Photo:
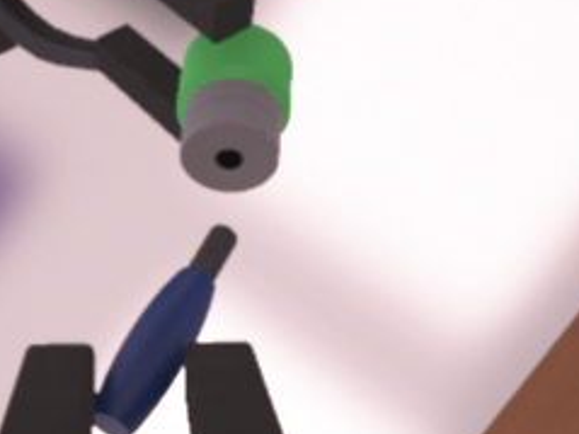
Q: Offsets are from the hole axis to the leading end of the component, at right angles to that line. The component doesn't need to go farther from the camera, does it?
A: Yes, it does.
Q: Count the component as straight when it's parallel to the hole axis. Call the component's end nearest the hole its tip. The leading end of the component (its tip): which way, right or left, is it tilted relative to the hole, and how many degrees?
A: Right, 20.1°
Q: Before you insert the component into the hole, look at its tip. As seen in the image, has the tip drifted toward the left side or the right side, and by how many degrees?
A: The right side, 20.1 degrees
